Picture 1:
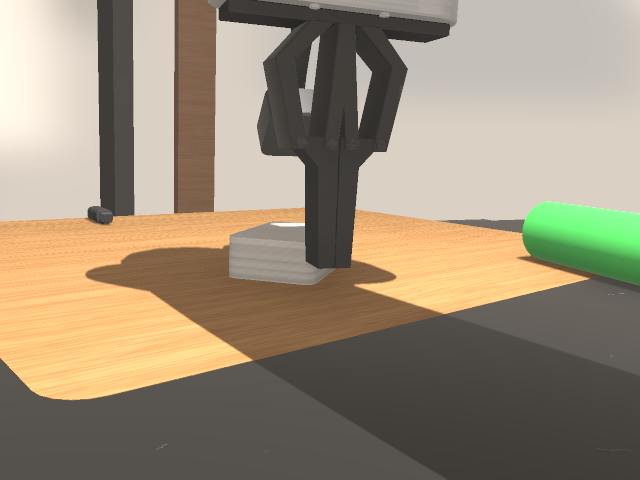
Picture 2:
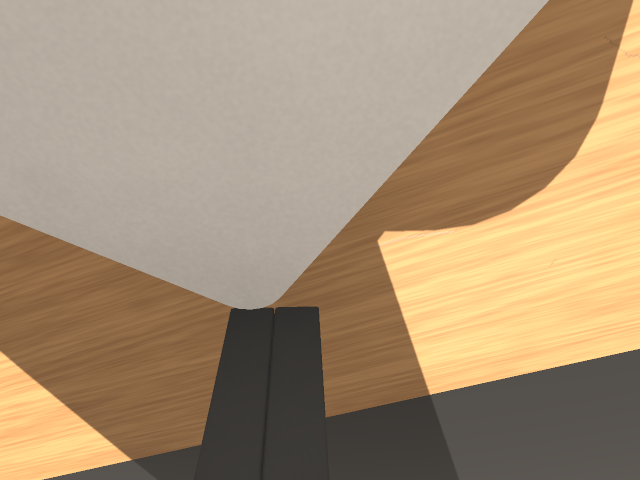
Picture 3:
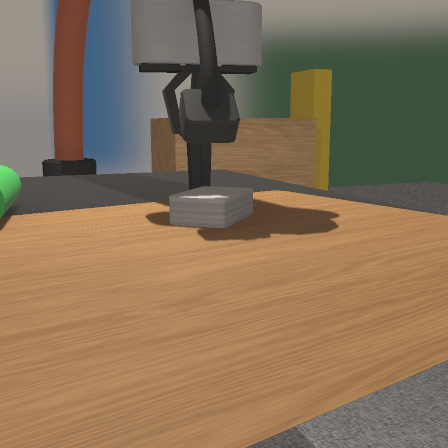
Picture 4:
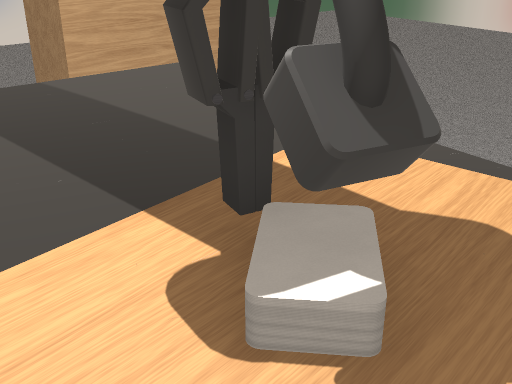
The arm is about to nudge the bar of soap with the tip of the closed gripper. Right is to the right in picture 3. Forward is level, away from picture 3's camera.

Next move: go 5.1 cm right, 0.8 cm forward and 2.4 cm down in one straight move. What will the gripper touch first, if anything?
The table
